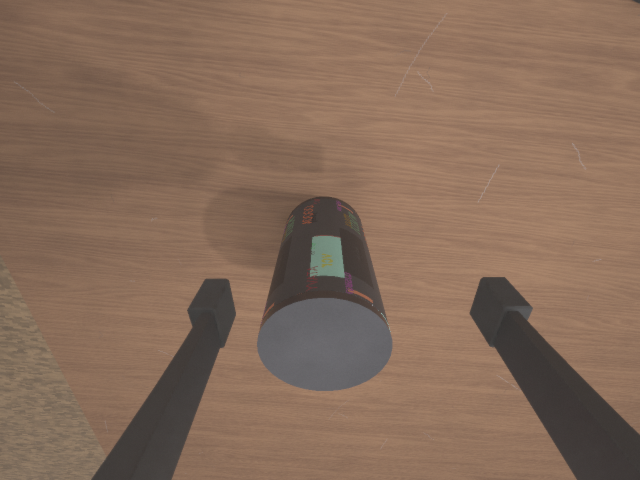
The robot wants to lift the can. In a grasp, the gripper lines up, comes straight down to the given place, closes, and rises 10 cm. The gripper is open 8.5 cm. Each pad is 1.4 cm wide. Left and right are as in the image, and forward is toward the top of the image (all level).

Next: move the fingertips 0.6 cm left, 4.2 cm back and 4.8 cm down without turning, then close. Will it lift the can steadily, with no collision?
Yes.

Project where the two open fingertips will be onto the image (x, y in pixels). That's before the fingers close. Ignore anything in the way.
[256, 298] and [405, 297]
